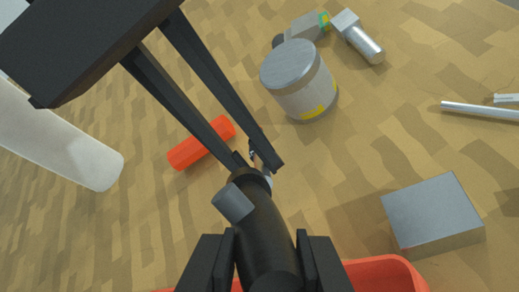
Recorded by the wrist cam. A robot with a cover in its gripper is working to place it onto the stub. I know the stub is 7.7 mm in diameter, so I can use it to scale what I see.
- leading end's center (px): (246, 187)
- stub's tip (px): (264, 183)
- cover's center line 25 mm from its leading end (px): (252, 208)
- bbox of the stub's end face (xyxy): [255, 175, 272, 192]
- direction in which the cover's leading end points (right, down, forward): [-0.12, -0.15, 0.98]
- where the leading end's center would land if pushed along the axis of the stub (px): (246, 179)
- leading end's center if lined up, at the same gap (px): (265, 191)
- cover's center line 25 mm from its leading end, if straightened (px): (246, 210)

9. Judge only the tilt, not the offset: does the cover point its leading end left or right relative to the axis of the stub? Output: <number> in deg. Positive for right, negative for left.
-5

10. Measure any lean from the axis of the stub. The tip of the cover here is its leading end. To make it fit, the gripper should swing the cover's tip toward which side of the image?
Right

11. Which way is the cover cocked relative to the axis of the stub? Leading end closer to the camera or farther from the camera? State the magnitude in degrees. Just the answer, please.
1 deg farther

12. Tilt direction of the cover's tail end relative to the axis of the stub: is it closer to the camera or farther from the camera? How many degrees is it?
1 deg closer

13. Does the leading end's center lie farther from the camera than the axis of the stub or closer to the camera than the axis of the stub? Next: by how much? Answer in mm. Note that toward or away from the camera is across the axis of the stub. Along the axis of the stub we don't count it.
2.5 mm closer

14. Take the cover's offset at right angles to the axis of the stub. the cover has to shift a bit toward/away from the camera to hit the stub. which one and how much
away, 2.5 mm
